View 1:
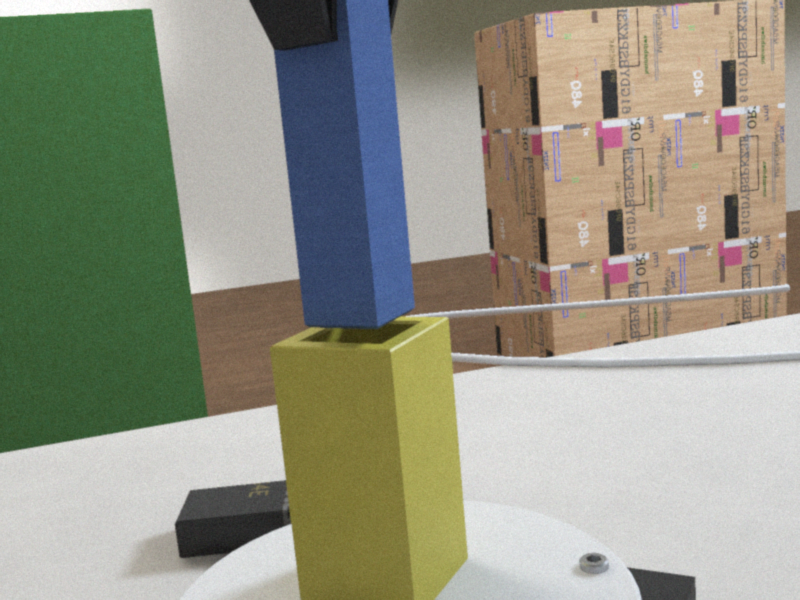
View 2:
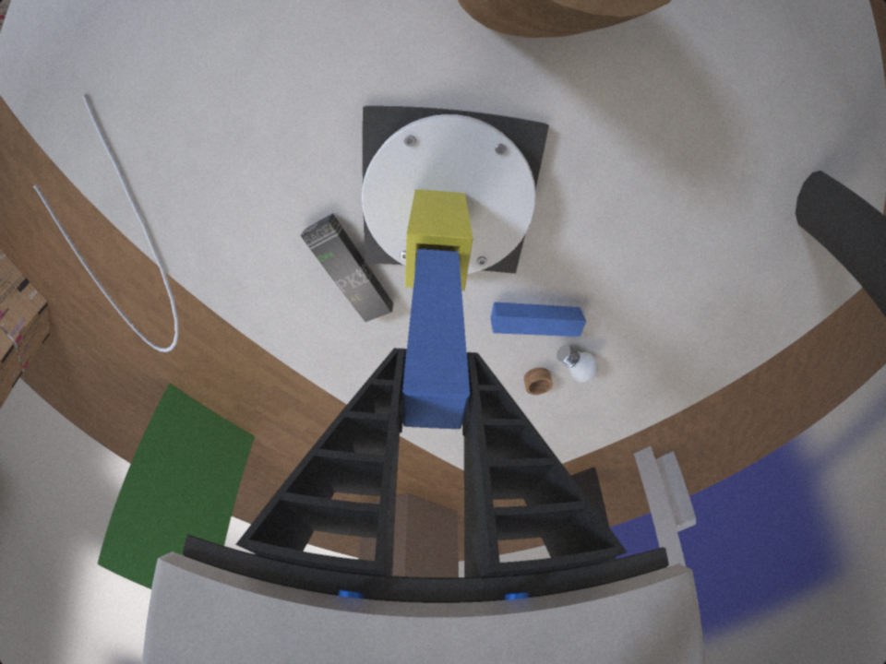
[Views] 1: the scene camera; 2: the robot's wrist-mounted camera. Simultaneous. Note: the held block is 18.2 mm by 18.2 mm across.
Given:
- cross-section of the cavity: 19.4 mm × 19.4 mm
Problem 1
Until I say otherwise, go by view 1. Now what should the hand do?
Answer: It's lined up and straight, so guide it straight in.
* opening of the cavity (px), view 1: (361, 330)
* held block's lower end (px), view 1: (361, 319)
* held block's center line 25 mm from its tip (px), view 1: (350, 208)
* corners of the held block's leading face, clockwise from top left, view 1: (309, 327), (347, 310), (410, 311), (376, 329)
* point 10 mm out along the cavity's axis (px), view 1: (357, 287)
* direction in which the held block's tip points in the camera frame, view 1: [0.09, 0.98, 0.19]
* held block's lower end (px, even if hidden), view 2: (436, 266)
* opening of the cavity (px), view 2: (437, 263)
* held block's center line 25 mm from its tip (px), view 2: (435, 299)
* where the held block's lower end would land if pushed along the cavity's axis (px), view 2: (436, 263)
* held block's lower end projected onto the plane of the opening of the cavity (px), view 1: (362, 330)
